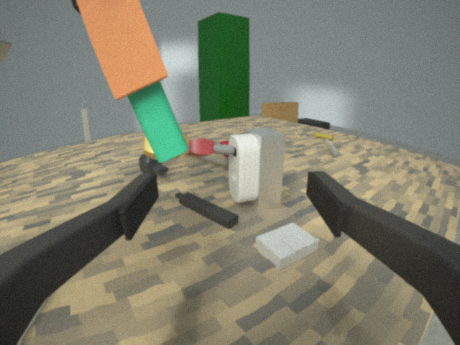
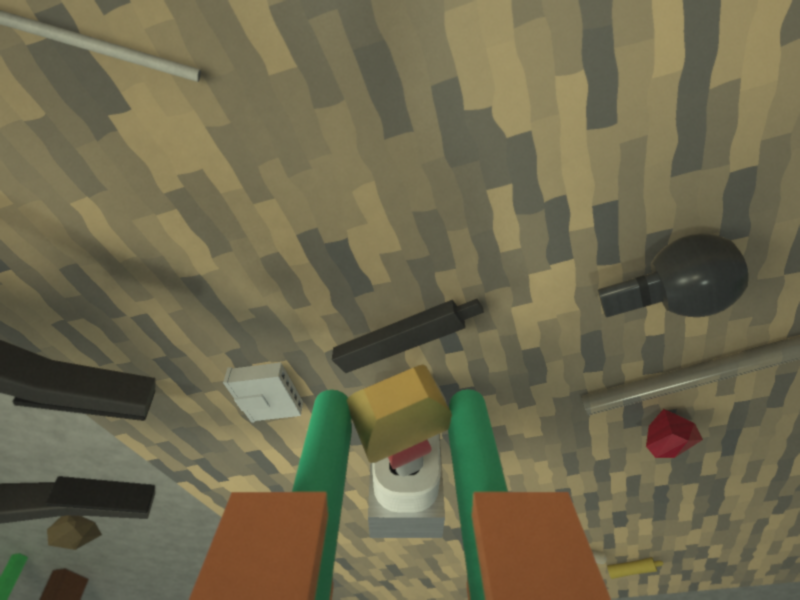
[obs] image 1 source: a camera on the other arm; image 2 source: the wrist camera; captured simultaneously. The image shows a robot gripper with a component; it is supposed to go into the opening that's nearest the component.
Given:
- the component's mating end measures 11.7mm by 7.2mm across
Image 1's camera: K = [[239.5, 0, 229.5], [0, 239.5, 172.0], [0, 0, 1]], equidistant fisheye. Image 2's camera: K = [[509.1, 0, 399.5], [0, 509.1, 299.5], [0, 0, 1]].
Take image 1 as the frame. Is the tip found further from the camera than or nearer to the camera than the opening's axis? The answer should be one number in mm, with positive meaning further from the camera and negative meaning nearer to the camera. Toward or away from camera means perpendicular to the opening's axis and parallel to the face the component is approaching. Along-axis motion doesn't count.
1.8
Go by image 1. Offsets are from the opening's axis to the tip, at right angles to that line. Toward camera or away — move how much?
1.8 mm toward the camera.
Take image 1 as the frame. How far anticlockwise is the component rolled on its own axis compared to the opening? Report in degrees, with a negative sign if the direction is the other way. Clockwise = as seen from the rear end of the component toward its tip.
23
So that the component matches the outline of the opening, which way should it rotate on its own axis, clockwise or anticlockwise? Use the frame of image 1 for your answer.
clockwise
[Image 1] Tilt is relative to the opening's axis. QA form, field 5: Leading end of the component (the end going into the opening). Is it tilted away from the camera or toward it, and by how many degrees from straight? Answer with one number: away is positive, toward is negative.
8°
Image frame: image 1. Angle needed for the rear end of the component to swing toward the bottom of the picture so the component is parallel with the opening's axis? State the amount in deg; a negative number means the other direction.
9
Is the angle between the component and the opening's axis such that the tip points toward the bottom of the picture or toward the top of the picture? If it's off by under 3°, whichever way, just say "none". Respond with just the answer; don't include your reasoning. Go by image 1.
down
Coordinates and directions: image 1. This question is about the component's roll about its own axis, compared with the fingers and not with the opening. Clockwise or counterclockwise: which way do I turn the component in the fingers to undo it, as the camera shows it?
clockwise
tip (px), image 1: (231, 150)
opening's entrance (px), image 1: (233, 151)
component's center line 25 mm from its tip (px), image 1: (202, 148)
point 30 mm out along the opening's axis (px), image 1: (197, 154)
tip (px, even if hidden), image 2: (409, 465)
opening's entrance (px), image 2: (404, 466)
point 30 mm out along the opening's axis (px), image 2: (405, 426)
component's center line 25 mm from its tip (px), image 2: (405, 444)
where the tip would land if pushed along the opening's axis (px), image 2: (409, 466)
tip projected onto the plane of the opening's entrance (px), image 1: (233, 150)
